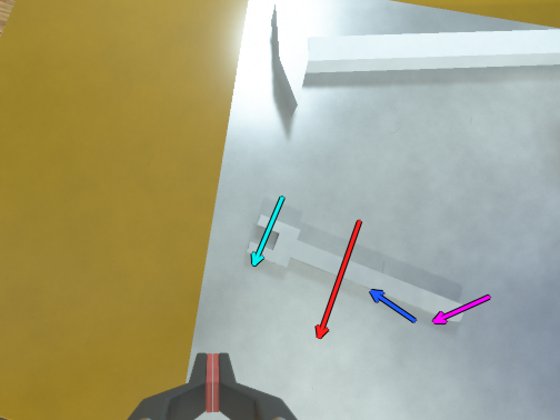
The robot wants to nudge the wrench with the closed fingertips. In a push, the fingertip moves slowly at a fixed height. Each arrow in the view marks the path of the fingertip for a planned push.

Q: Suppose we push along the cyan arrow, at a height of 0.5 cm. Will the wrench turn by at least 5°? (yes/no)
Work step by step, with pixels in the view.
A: The push goes from (282, 197) to (254, 263).
In the view, it goes mostly down.
The center of mass is at (346, 269).
The push's line passes left of the center of mass.
Pushing down, left of the center of mass, turns it counterclockwise.
Answer: yes
